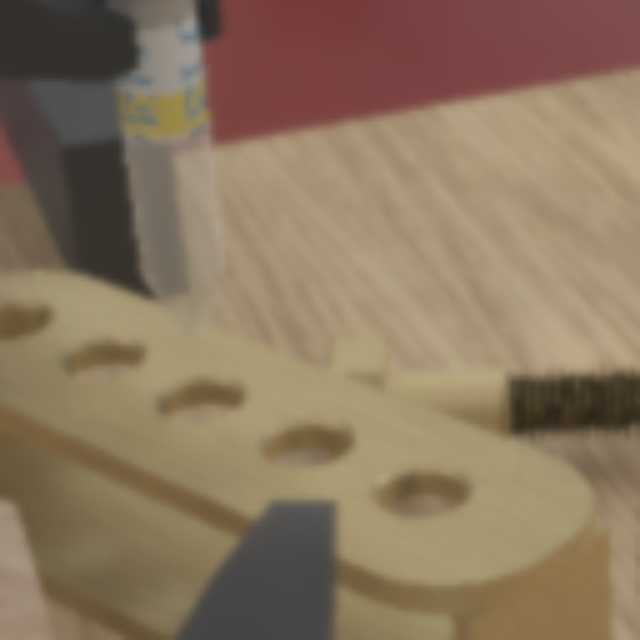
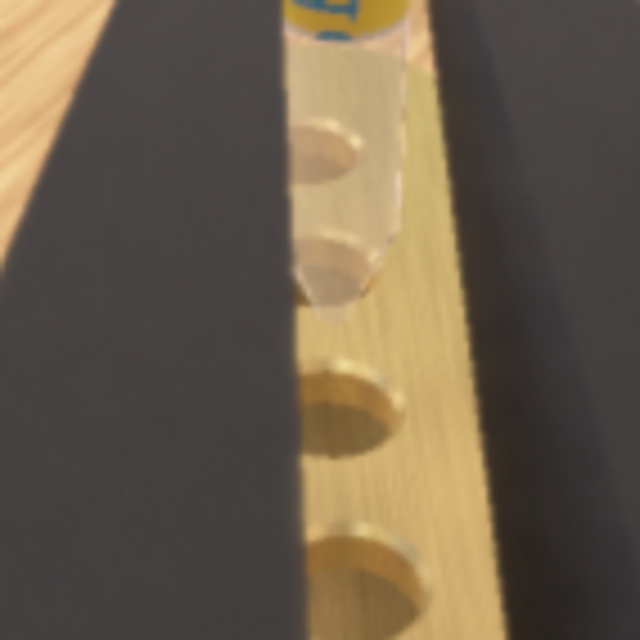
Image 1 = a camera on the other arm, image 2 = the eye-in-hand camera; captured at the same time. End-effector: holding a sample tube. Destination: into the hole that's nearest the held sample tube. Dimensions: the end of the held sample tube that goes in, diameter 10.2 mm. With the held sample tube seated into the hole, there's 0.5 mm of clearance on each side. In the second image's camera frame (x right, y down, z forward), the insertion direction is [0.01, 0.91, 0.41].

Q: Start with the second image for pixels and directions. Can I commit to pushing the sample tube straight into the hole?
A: Yes. It's lined up and straight, so push it straight in.
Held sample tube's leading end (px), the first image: (192, 333)
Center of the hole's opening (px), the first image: (200, 398)
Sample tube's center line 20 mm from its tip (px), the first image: (173, 189)
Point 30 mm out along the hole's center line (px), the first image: (173, 186)
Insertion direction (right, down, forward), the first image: [0.08, 0.84, 0.54]
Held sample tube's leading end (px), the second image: (332, 313)
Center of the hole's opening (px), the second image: (330, 406)
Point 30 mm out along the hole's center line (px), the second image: (337, 99)
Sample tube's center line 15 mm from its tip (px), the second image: (336, 158)
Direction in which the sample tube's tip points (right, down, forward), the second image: [0.00, 0.91, 0.41]
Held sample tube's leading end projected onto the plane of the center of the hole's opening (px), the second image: (330, 406)
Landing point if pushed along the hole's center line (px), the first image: (200, 398)
